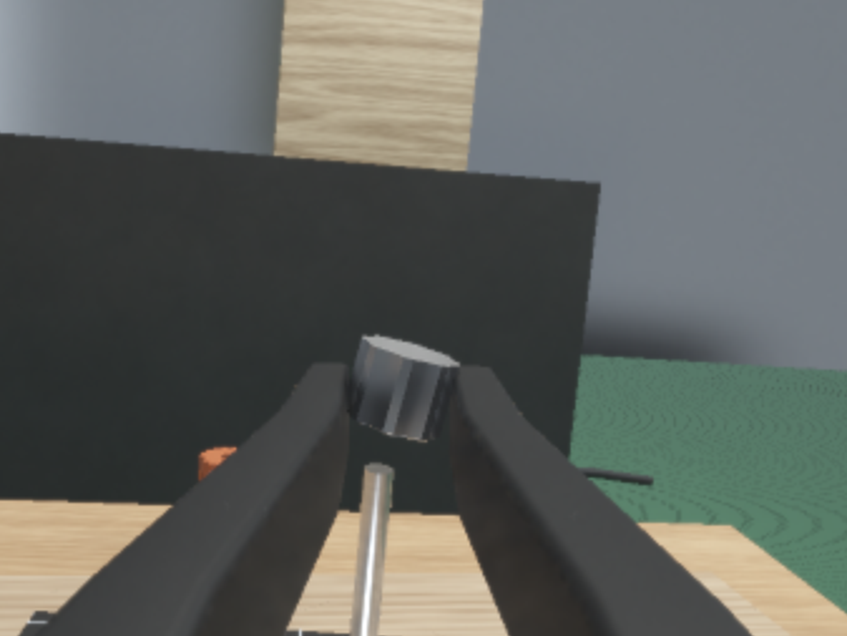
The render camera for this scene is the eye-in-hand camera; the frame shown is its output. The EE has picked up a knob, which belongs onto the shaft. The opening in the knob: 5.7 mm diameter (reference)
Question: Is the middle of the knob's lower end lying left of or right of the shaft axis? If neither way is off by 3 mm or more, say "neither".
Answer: neither

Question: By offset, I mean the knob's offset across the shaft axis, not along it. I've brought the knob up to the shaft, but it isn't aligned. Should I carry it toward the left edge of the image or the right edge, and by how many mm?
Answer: The left edge, 1.3 mm

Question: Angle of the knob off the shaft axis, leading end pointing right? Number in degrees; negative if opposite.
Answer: -10

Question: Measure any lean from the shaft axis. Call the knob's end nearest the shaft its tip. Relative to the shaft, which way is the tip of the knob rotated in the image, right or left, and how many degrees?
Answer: Left, 10 degrees
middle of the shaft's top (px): (379, 469)
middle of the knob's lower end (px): (390, 422)
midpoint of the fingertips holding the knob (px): (399, 411)
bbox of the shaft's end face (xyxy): [364, 463, 393, 474]
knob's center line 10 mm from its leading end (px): (405, 369)
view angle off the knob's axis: 77°
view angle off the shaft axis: 71°
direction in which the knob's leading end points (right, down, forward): [-0.26, 0.96, 0.08]
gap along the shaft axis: 9.6 mm
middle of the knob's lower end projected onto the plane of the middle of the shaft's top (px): (385, 474)
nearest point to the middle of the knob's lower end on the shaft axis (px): (383, 418)
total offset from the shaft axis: 2.8 mm
